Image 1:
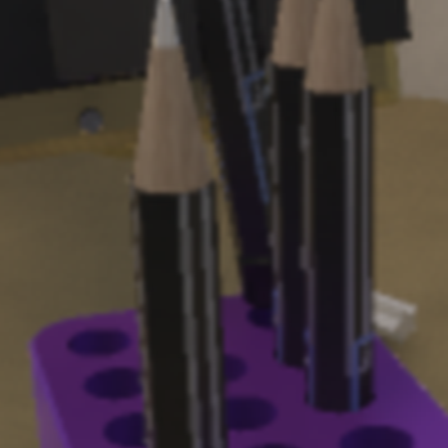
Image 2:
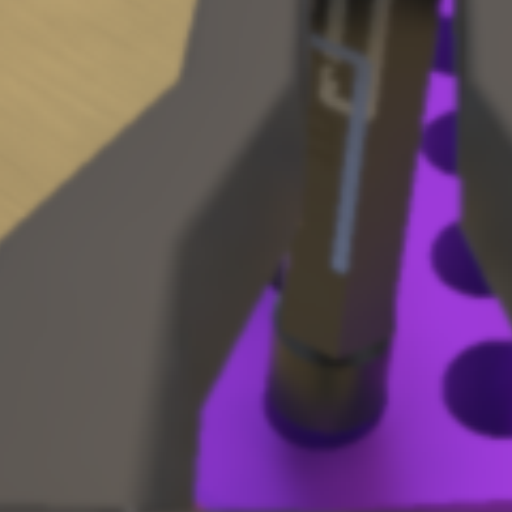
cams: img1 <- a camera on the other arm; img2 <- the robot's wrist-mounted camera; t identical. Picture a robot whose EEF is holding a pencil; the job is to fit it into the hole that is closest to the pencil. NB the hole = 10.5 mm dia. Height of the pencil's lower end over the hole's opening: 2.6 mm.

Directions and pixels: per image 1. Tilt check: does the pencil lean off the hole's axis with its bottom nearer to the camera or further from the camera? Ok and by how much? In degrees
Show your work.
If it were straight, the pencil would be seen about 66° from end-on
It's seen about 64° from end-on
Its back end leans 66 - 64 = 2° nearer to the camera, so its bottom points further from the camera
So: further, 2°
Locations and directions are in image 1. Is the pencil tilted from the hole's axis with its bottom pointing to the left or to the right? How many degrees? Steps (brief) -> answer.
Bottom at (273, 298)
30 mm back along its center line: (241, 127)
If it were straight, that would be at (268, 123)
The difference has a component of 26.9 px to the left
At about 6.39 px/mm, that's 26.9 / 6.39 = 4.2 mm
Its back end leans asin(4.2 / 30) = 8° that way, so its bottom points to the right
So: right, 8°
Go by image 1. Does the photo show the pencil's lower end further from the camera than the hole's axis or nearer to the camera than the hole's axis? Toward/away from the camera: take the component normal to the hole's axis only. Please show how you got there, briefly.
Image 1: bottom at (273, 298), hole at (277, 315)
Image 2: bottom at (325, 389), hole at (325, 397)
Let g be the gap along the axis, d the offset away from image 1's camera, and s the offset to the right in image 1
s ≈ -0.6 mm
In image 1 it looks 2.9 mm out along the axis: 0.91 g + 0.42 d = 2.9
In image 2 it looks 0.6 mm out along the axis: 0.64 g - 0.72 d + 0.27 s = 0.6
Solving: g = 2.6 mm, d = 1.3 mm
So: further
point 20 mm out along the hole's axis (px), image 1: (274, 201)
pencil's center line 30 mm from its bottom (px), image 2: (360, 113)
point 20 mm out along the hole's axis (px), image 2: (309, 223)
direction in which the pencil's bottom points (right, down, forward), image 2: [-0.09, 0.84, 0.54]
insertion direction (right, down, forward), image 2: [0.05, 0.84, 0.54]
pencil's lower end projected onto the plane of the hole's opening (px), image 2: (327, 411)
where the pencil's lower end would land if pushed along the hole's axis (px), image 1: (273, 312)
